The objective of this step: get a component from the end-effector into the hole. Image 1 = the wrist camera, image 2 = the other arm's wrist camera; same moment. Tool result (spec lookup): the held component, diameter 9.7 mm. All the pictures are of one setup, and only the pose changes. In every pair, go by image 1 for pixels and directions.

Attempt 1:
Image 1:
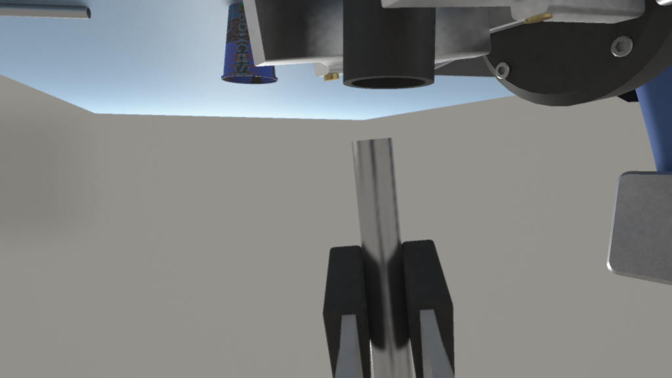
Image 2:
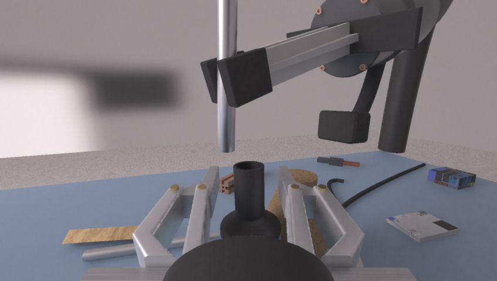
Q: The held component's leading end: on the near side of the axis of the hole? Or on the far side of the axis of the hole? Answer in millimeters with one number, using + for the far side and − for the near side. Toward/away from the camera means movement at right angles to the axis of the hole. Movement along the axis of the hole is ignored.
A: 12.9
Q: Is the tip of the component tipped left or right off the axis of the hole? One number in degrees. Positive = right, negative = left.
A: -6

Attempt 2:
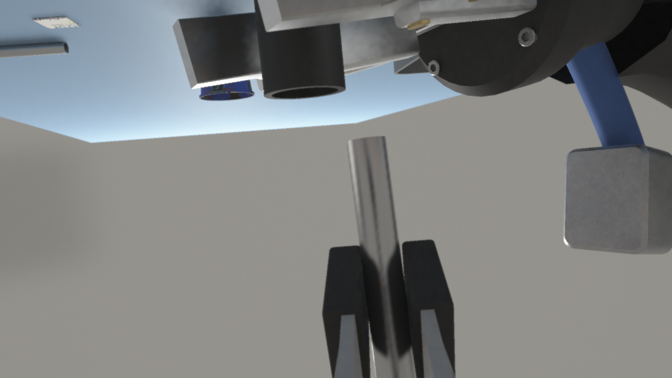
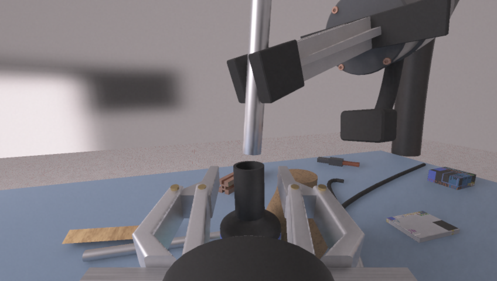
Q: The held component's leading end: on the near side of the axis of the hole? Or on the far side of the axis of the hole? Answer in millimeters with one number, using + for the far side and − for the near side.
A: 6.4
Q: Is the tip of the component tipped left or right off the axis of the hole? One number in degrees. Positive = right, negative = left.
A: -2

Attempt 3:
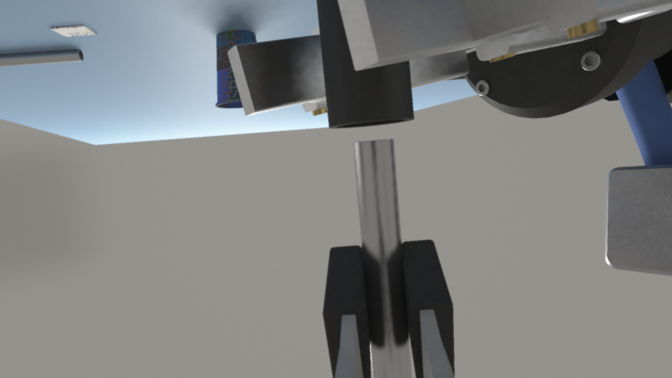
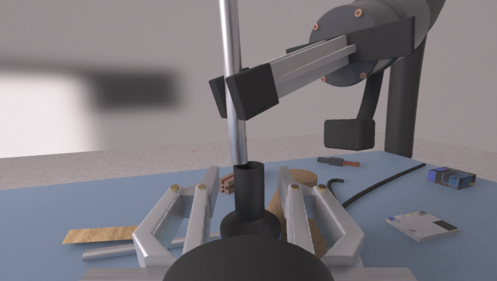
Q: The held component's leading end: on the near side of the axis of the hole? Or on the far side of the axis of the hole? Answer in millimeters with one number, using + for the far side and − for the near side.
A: 6.5
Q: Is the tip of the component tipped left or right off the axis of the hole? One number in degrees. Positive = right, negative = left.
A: 1

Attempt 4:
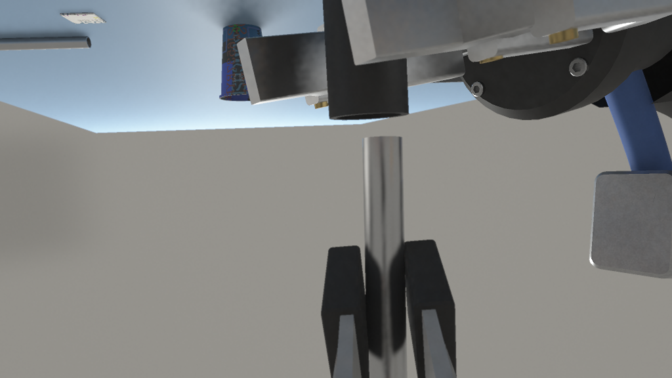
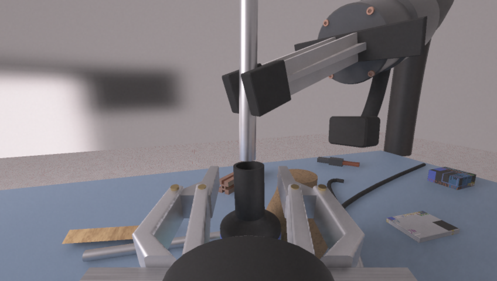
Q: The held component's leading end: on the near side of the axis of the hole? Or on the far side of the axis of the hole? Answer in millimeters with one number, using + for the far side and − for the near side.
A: 3.2
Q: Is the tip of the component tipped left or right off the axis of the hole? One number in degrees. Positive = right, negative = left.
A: 2

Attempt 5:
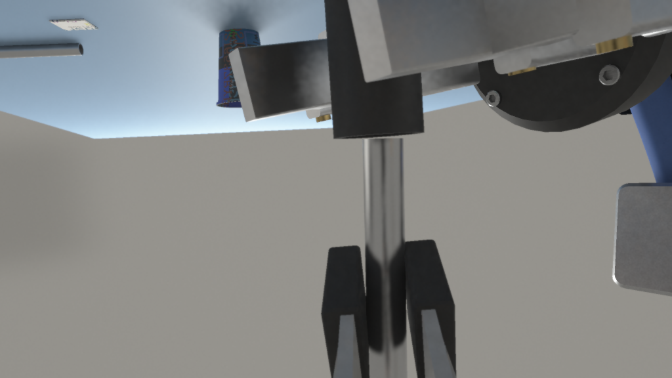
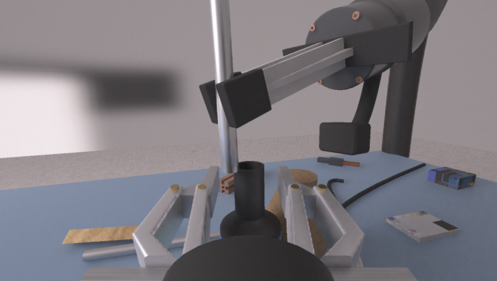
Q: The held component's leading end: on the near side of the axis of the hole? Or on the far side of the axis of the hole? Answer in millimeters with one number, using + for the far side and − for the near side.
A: 13.8
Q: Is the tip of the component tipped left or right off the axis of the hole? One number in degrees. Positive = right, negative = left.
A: 2
